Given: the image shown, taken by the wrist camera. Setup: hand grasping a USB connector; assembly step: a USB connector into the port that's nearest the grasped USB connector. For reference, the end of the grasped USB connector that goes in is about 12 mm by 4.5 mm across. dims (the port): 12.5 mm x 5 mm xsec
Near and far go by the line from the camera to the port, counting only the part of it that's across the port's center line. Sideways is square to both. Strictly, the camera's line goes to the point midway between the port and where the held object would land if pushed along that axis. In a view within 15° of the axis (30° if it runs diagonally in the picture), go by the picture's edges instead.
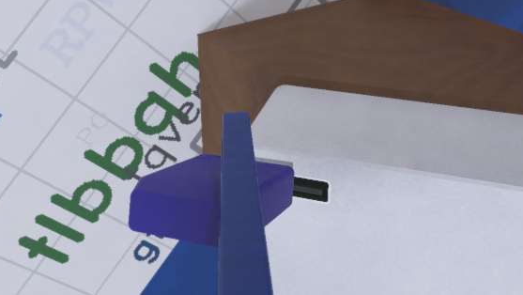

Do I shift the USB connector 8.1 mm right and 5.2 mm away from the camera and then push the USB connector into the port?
Not yet. Swing the USB connector's tail end 9.1° right and 19.5° away from the camera, pivoting on its tip. Then make that move, and guide it straight in.

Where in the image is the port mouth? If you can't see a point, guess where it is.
[299, 187]

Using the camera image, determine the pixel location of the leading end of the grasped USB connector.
[263, 169]

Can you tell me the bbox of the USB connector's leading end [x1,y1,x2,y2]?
[235, 153, 293, 184]

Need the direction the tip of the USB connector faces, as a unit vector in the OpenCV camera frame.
[0.35, 0.02, 0.94]

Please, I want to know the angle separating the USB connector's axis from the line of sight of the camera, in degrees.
19.6°

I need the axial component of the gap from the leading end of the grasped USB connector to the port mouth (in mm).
7.3 mm

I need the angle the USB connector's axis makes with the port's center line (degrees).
21.5°
